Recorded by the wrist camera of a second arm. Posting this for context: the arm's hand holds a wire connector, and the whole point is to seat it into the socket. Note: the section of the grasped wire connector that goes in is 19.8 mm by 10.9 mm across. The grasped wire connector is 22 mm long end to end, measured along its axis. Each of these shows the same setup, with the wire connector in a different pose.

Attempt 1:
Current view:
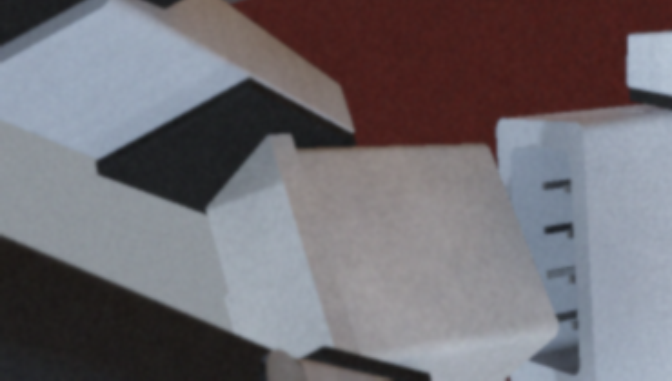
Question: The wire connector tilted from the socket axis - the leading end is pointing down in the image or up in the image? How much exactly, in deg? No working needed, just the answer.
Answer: 2.8 degrees down
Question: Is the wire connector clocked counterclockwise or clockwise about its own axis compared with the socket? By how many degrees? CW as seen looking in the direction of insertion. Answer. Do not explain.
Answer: 34.3 degrees counterclockwise
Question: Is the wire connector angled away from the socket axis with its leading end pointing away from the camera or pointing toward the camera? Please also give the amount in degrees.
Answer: 12.7 degrees away
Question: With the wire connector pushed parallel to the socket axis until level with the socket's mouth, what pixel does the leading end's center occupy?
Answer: (532, 255)

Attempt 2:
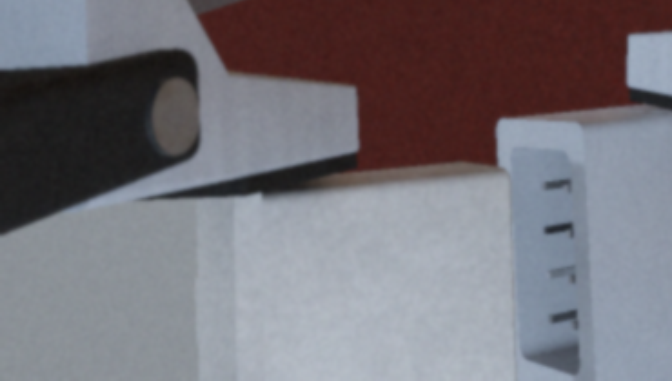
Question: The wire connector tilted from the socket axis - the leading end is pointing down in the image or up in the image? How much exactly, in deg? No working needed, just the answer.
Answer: 1.5 degrees down
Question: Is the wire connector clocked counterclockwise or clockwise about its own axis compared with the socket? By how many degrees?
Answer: 0.0 degrees
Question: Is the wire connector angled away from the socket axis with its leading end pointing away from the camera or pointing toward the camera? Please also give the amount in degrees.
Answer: 2.4 degrees toward
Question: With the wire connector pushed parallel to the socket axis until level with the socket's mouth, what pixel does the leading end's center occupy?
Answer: (571, 264)

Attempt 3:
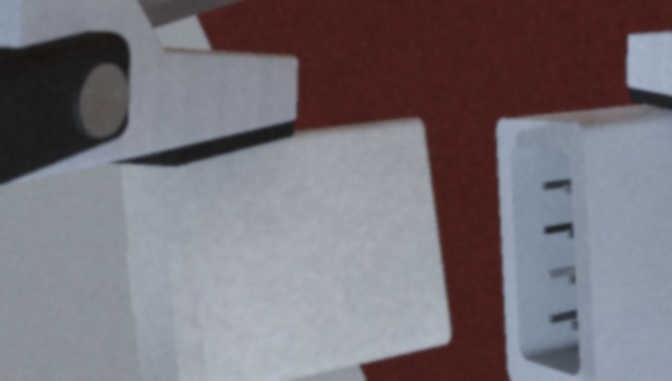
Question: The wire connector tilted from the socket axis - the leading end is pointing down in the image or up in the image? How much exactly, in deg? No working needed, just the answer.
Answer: 1.1 degrees up
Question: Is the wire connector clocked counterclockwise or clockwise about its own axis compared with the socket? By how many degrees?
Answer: 9.7 degrees counterclockwise
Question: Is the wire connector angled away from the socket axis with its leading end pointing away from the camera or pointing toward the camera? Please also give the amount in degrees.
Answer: 0.3 degrees away
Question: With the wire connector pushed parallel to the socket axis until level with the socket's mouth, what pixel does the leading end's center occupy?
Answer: (523, 215)

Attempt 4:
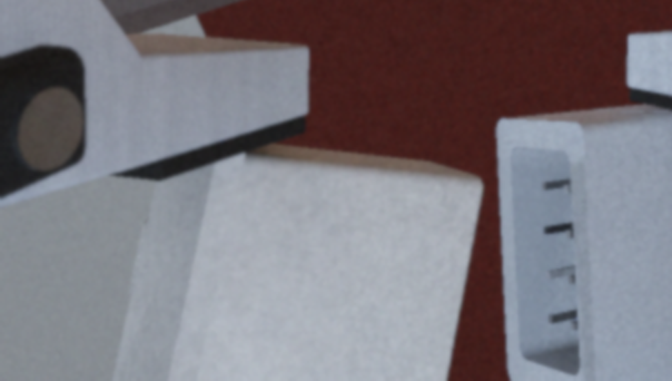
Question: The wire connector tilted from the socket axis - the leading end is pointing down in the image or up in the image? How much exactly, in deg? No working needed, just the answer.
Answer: 11.3 degrees down
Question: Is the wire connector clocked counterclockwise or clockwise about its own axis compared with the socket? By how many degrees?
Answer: 5.3 degrees clockwise
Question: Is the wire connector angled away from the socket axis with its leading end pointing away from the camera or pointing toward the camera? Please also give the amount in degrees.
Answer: 5.8 degrees away
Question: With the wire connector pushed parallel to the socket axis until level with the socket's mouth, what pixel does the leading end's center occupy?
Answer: (565, 261)

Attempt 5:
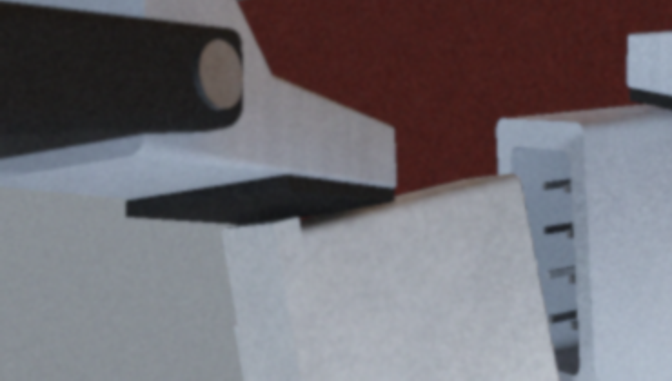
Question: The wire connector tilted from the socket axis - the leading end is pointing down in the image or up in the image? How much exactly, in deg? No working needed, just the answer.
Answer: 5.9 degrees up
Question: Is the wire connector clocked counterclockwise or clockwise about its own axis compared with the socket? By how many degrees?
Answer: 6.5 degrees counterclockwise
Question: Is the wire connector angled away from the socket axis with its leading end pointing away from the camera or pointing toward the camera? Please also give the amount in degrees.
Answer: 2.6 degrees away
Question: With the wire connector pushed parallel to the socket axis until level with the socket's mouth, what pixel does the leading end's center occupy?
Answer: (548, 276)

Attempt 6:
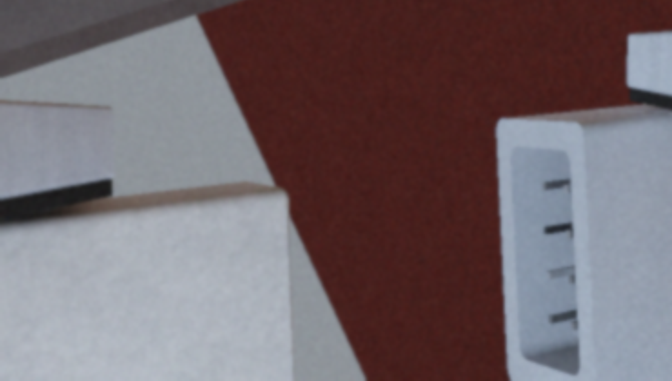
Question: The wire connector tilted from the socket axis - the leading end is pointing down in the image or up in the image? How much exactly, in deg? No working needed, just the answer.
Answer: 0.0 degrees
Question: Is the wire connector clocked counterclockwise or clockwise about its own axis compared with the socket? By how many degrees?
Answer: 0.0 degrees
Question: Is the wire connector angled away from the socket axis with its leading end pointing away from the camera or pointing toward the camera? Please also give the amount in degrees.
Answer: 0.0 degrees
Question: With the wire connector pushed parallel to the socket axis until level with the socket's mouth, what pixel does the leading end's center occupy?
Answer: (543, 257)

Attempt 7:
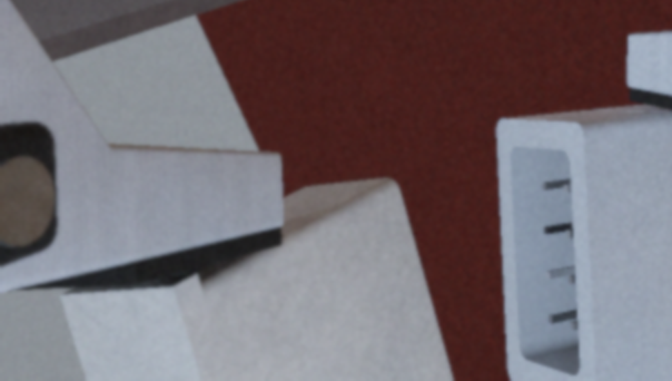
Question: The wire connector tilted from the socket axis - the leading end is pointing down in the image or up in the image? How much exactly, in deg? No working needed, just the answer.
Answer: 17.7 degrees up
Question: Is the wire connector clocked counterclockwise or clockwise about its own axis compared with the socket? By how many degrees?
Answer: 2.0 degrees counterclockwise
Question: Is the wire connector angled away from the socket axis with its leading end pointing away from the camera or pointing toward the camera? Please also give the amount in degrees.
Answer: 22.9 degrees away
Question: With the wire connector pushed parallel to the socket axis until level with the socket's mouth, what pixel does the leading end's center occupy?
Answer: (565, 260)
